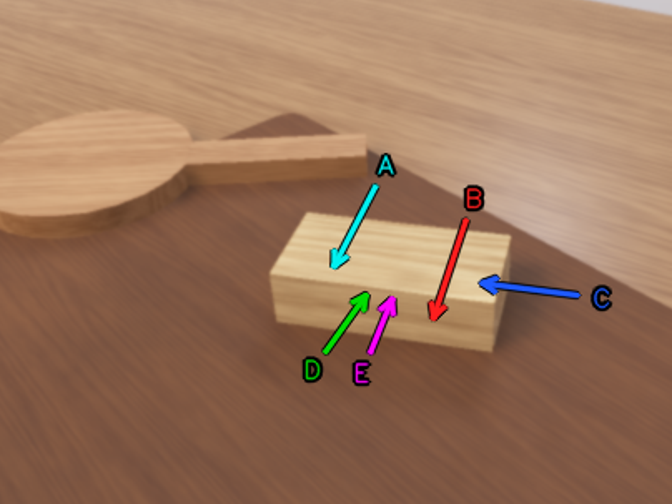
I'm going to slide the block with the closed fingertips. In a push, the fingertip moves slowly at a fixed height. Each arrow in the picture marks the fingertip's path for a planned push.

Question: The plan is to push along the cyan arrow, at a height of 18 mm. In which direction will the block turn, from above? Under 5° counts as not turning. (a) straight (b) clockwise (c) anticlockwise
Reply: c
